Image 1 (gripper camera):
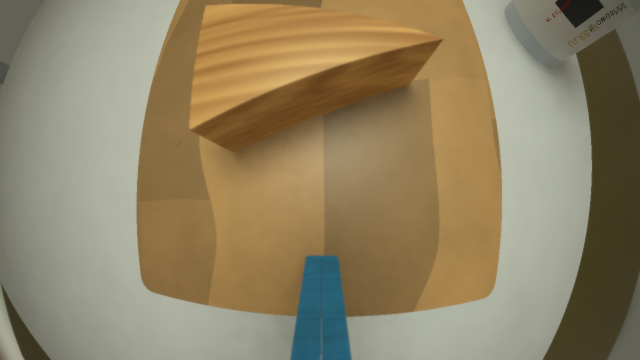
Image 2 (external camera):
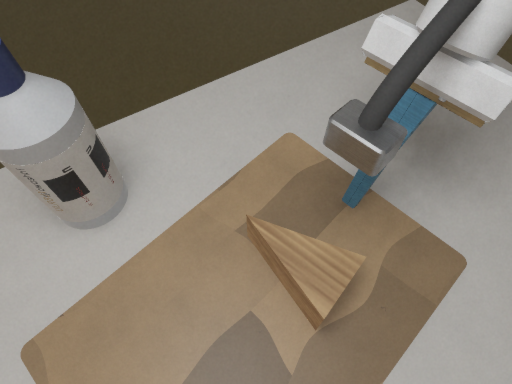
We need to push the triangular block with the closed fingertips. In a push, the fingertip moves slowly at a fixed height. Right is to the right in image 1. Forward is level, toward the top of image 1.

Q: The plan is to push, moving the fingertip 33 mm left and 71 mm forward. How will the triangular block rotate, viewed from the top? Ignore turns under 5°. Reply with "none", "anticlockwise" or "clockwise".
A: clockwise

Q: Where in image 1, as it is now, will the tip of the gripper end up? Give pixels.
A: [252, 103]
